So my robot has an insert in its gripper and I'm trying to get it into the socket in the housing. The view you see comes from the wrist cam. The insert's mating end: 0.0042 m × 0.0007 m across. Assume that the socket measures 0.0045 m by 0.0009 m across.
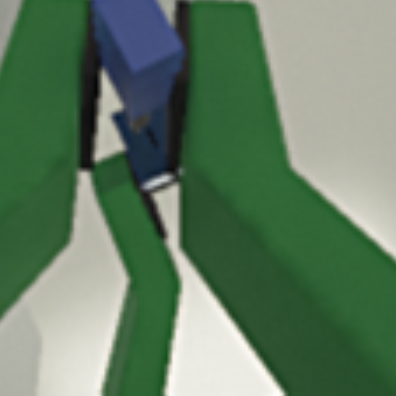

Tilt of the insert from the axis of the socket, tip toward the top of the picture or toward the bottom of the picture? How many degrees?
Down, 2°
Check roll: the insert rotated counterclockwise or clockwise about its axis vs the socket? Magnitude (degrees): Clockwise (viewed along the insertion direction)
Unclear from this view: somewhere between 16° clockwise and 19° counterclockwise. I'd look again from closer, or from another side.
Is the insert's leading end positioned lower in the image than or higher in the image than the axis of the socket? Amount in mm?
Lower, 0.2 mm
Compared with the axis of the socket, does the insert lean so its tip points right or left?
Left
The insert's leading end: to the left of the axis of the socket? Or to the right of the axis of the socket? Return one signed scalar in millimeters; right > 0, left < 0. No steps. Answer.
-1.3
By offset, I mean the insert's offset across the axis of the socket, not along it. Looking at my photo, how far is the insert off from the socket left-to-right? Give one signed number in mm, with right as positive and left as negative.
-1.3 mm
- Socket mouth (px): (152, 137)
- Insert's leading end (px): (132, 123)
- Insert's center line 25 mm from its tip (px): (133, 95)
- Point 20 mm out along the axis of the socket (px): (144, 127)
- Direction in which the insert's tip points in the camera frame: [0.03, 0.13, 0.99]
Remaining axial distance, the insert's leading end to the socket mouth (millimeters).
Unclear when looking along the axis: roughly 17 to 36 mm. A look from the side would help.
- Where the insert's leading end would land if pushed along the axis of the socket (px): (144, 139)
